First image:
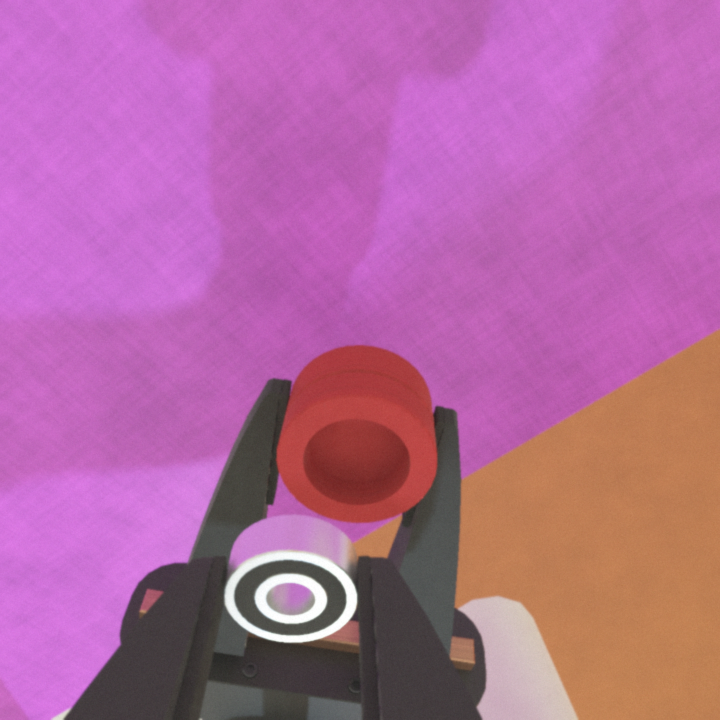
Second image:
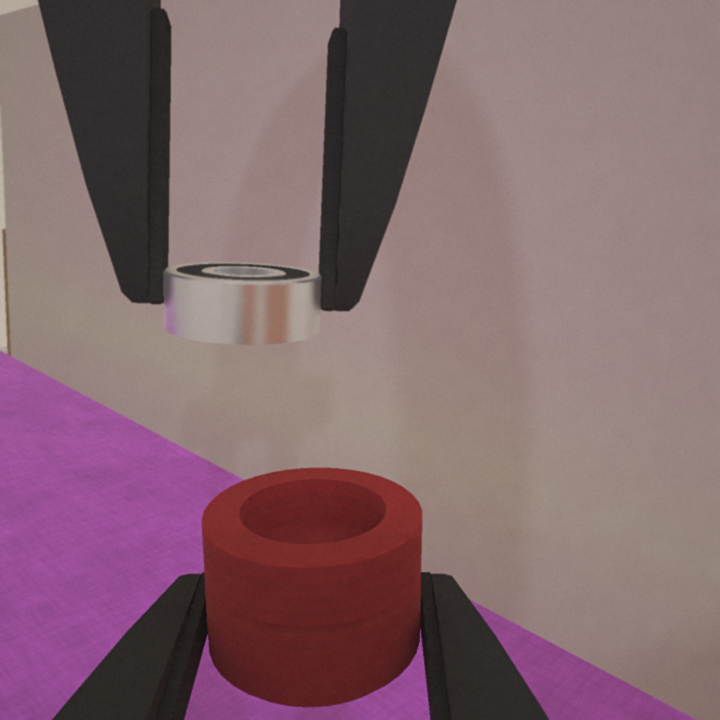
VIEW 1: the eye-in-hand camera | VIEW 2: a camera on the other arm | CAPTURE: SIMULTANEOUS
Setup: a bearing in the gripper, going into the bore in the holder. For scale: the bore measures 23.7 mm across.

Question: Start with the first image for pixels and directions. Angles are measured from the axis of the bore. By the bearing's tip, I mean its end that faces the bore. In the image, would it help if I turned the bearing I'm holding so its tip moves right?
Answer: Yes
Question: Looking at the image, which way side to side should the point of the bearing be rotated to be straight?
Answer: Right
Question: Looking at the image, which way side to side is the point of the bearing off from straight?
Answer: Left
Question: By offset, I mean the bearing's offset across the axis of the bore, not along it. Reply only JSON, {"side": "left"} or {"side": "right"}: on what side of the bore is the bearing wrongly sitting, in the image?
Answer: {"side": "left"}
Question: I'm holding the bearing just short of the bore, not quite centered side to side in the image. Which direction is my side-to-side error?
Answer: Leftward.
